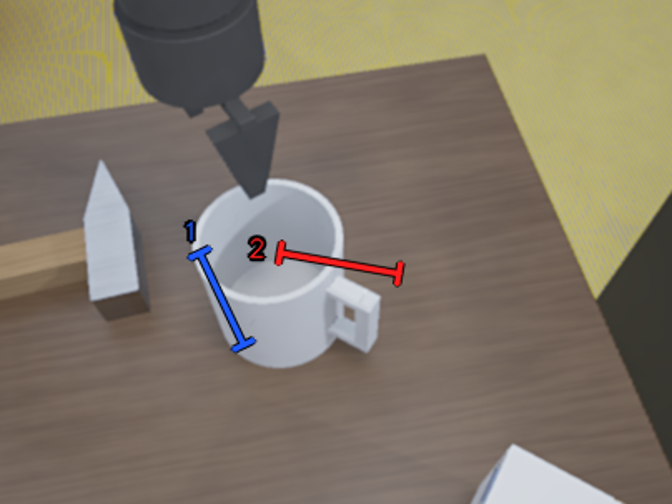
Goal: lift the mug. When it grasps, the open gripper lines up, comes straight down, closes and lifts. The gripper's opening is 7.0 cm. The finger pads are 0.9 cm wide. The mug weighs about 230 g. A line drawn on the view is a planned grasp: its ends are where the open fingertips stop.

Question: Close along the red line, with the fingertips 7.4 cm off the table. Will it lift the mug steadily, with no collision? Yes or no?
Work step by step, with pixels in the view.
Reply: Open fingertips: (280, 252) and (398, 273)
Way in: clear.
The fingers overlap it by 1.3 cm from their tips.
Width at the pads: 0.3 cm
Once gripped, the pads press on it about 5° from head-on.
Weight: about 230 g
Center of mass: (284, 287), 3.5 cm horizontally from the middle of where it's gripped
The pads can hold that.
Answer: Yes
